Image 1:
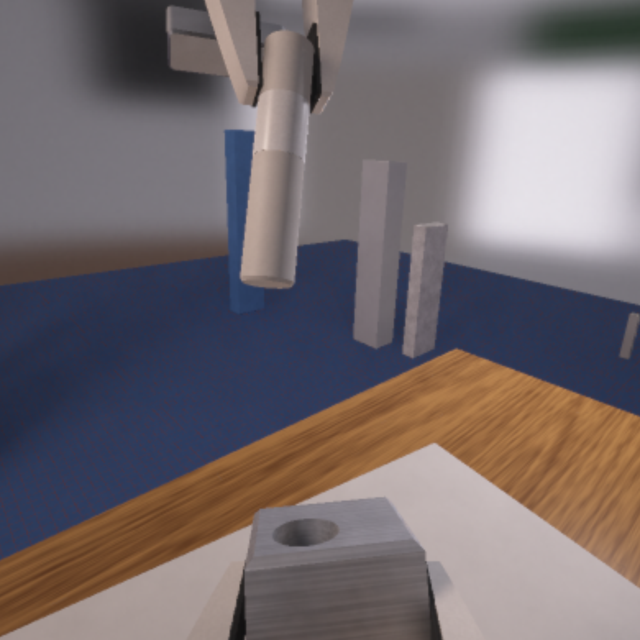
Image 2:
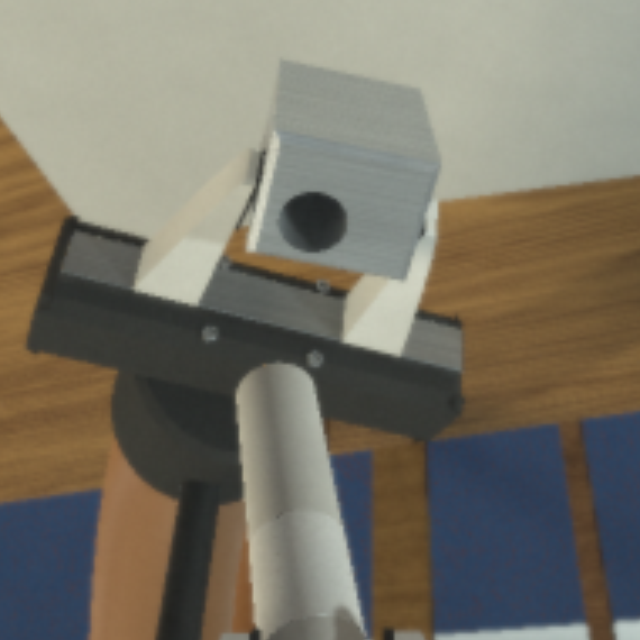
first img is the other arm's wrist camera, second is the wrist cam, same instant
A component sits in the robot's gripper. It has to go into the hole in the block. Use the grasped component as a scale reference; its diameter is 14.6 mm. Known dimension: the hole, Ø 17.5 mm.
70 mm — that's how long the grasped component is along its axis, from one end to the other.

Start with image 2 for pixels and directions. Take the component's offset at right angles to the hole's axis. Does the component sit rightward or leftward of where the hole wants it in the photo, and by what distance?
Leftward, 7.2 mm
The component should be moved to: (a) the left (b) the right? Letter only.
b
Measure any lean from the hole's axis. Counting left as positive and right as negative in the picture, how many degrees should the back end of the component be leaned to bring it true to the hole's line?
8°
